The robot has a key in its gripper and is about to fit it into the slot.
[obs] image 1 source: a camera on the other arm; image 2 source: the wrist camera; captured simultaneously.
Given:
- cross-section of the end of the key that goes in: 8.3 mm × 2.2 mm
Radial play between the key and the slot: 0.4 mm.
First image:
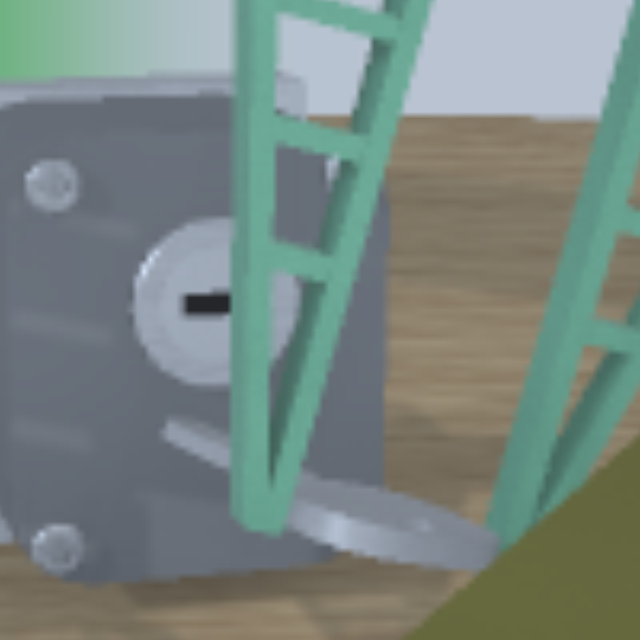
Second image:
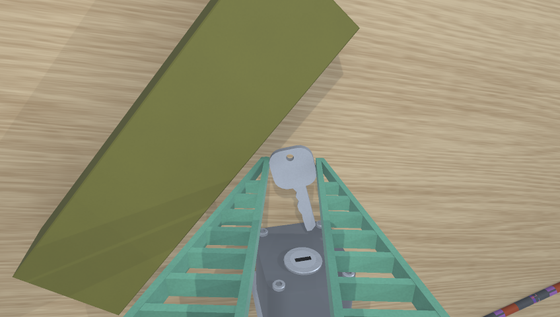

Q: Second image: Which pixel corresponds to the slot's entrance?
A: (303, 259)
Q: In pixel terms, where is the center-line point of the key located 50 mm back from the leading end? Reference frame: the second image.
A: (289, 153)
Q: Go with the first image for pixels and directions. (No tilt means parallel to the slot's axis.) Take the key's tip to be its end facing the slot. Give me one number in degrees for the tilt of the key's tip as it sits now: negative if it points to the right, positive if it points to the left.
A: +14°
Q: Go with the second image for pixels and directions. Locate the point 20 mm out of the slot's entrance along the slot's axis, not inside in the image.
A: (304, 228)
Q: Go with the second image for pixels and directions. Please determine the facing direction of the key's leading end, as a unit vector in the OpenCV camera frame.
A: [0.23, 0.86, 0.45]
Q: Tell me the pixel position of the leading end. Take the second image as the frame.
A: (309, 229)
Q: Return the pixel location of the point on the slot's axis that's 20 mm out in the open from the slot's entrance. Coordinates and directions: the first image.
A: (265, 338)
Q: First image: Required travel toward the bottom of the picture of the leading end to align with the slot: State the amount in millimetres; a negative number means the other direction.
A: -12.5
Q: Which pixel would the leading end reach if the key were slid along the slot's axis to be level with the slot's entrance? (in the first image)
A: (161, 408)
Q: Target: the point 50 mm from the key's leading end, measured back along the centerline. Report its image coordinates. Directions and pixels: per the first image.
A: (423, 544)
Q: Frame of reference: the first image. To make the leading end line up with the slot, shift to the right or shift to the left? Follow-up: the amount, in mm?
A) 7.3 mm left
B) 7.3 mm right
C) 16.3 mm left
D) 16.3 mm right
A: B
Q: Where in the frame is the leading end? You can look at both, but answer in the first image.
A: (181, 426)
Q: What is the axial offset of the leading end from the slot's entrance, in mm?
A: 9.6 mm
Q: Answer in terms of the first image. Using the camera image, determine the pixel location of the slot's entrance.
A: (217, 303)
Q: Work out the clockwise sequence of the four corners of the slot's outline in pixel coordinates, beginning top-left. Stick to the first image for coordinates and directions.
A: (182, 294), (253, 290), (253, 313), (182, 317)
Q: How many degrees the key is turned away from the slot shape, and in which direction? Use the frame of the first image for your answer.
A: 15° clockwise
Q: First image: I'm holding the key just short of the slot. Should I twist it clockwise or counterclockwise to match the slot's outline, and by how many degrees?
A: Counterclockwise, 15 degrees.
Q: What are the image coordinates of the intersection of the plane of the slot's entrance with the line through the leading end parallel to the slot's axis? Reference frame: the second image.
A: (308, 243)
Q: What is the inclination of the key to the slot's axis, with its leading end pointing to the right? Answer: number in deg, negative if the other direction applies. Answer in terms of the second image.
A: 14
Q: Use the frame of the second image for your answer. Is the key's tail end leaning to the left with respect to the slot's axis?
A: yes
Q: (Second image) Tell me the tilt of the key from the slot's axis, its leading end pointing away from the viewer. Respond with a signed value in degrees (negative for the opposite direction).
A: 3
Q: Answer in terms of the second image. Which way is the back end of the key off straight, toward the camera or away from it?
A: Toward the camera, by 3°.
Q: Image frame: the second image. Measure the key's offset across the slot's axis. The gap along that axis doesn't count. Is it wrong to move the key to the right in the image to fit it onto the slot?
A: Yes
